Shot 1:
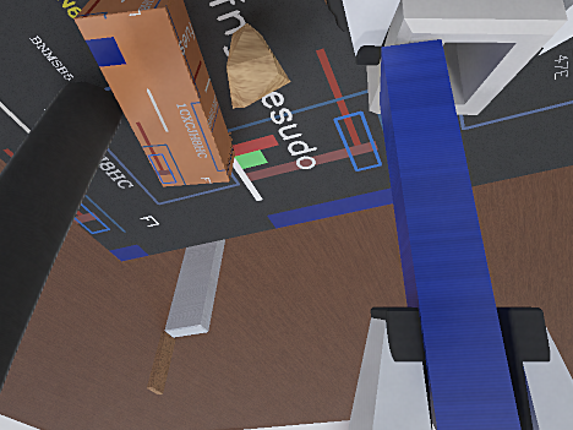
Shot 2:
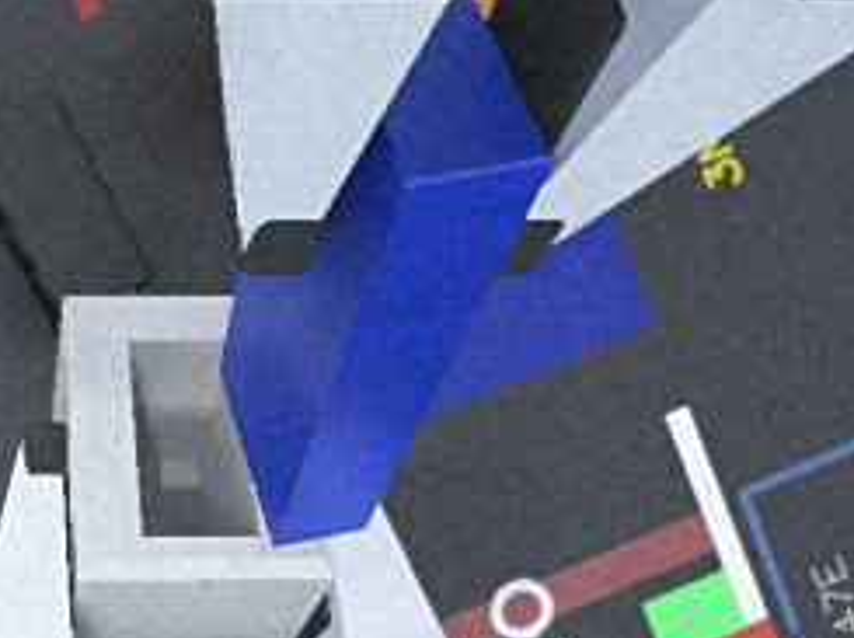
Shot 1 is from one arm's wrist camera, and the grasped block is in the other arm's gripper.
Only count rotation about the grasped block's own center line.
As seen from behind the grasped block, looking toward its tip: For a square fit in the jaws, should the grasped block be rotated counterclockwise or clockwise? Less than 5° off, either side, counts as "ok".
Clockwise

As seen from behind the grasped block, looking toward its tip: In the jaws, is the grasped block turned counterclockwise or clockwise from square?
Counterclockwise
